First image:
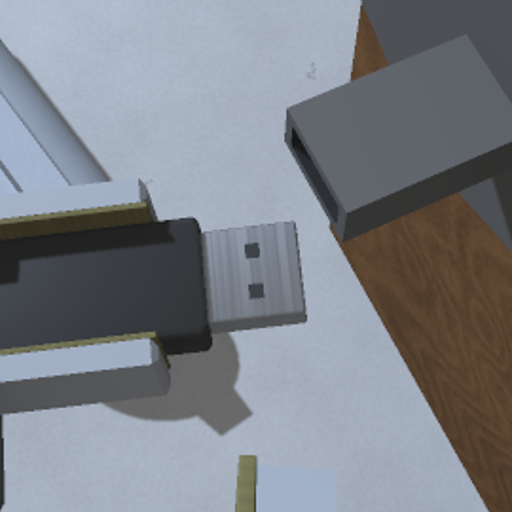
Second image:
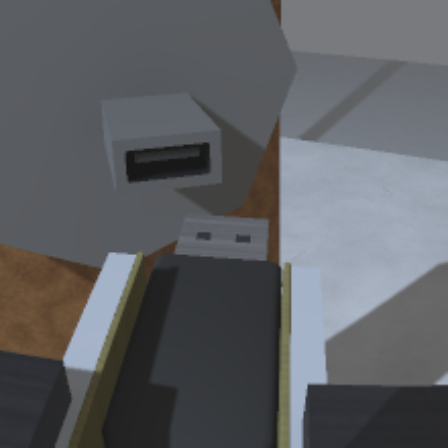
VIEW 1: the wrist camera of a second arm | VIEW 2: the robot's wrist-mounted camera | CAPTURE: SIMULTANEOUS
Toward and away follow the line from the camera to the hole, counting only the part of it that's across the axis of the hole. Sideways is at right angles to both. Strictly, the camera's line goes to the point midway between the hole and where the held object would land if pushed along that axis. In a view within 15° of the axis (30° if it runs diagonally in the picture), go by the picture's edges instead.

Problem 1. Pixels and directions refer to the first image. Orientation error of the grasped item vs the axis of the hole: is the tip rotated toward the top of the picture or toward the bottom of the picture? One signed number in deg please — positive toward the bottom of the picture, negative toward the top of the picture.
17
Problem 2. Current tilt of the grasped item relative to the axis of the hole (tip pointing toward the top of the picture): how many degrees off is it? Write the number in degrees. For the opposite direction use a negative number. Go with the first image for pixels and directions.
-17
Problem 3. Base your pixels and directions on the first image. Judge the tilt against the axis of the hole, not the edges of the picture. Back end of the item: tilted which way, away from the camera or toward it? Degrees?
Away from the camera, 14°
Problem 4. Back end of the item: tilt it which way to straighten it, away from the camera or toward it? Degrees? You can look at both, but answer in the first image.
Toward the camera, 14°
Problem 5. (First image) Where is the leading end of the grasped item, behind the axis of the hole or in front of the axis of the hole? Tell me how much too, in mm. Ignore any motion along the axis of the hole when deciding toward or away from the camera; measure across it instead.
Behind, 6 mm
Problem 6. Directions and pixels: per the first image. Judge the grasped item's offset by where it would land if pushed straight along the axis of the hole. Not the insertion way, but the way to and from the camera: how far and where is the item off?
6 mm too far from the camera
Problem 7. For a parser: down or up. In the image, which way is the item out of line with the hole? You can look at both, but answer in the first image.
down
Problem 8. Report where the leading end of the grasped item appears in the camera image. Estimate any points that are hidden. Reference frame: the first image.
(301, 271)
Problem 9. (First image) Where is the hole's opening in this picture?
(314, 175)
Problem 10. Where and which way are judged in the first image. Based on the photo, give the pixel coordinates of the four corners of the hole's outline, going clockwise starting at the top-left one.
(292, 125), (339, 207), (336, 225), (290, 144)
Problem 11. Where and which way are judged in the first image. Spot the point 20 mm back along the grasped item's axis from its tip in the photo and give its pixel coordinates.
(141, 290)
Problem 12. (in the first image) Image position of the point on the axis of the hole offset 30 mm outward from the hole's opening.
(85, 273)
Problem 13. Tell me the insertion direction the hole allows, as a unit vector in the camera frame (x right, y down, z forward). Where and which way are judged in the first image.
[0.90, -0.37, 0.24]
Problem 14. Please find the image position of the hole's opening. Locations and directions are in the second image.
(168, 162)
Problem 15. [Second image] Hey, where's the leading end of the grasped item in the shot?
(227, 229)
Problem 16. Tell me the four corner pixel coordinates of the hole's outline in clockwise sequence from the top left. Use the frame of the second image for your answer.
(124, 151), (209, 142), (210, 173), (127, 183)
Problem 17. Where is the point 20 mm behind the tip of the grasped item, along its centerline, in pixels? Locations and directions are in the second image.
(211, 319)
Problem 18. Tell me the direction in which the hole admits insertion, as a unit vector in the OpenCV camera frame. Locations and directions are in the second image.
[-0.35, -0.29, 0.89]
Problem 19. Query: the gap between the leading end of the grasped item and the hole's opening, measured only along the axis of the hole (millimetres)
5 mm
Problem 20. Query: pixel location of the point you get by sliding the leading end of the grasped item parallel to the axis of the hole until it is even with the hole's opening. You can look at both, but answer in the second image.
(218, 215)
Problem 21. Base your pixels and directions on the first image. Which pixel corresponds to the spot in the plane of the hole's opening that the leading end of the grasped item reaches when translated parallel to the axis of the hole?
(336, 256)
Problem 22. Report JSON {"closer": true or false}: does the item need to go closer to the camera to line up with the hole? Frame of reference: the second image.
{"closer": true}
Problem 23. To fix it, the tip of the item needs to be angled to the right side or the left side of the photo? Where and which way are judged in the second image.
It needs to be angled to the left side.
